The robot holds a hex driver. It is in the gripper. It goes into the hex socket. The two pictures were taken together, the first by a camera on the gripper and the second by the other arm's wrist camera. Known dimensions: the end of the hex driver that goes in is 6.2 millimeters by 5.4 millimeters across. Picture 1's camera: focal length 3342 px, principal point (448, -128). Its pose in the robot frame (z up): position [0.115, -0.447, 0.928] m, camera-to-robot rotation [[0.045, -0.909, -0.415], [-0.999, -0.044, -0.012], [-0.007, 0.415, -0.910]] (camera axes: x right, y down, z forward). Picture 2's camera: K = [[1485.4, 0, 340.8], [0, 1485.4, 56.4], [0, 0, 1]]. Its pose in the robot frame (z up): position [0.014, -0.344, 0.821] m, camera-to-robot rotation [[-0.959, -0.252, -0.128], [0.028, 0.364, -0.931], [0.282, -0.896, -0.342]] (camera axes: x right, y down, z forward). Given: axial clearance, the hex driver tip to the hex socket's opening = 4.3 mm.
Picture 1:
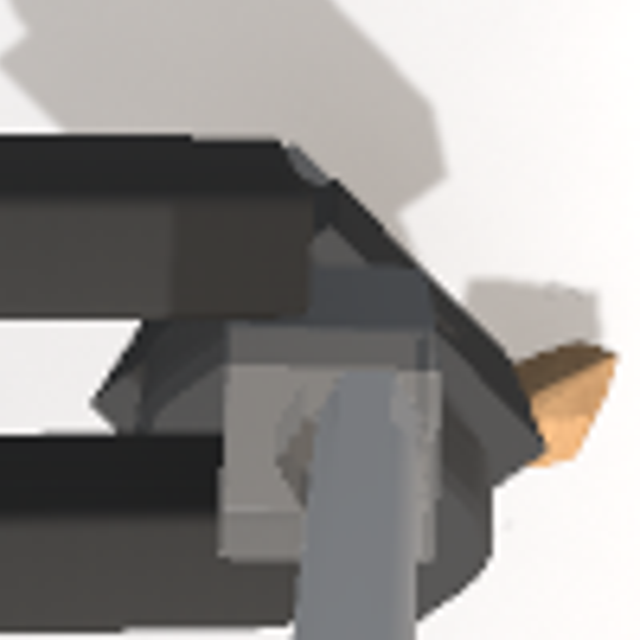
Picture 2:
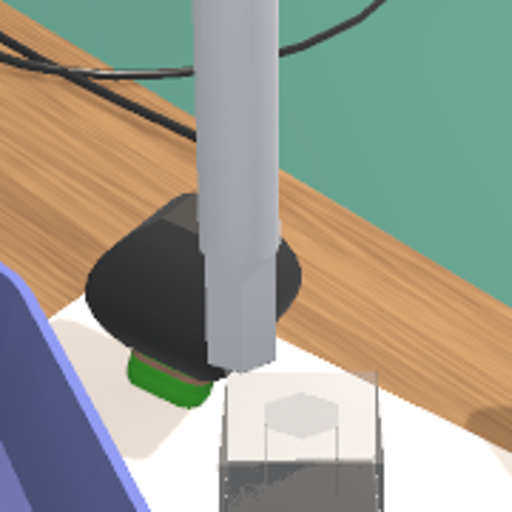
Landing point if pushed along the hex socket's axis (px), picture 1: (366, 391)
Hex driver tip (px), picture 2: (241, 354)
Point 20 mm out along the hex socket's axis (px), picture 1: (337, 580)
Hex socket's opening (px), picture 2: (301, 415)
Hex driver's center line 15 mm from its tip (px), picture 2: (238, 186)
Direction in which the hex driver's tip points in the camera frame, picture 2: [-0.01, 0.93, 0.37]
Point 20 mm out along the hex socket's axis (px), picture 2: (301, 183)

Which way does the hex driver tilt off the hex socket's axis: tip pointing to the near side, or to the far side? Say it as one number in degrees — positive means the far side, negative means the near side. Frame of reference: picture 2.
3
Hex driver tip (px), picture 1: (368, 413)
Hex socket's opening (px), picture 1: (330, 464)

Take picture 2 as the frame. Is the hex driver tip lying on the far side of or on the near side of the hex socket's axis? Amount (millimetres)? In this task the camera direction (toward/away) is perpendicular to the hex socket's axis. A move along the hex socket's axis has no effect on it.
2.1 mm to the far side

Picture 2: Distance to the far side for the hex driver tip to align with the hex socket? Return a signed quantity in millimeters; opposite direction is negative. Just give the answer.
-2.1
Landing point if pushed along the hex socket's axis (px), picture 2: (242, 401)
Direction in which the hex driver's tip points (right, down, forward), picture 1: [0.00, -0.15, 0.99]
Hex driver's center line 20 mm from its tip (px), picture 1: (361, 526)

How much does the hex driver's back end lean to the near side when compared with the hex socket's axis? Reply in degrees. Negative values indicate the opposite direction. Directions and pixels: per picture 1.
0
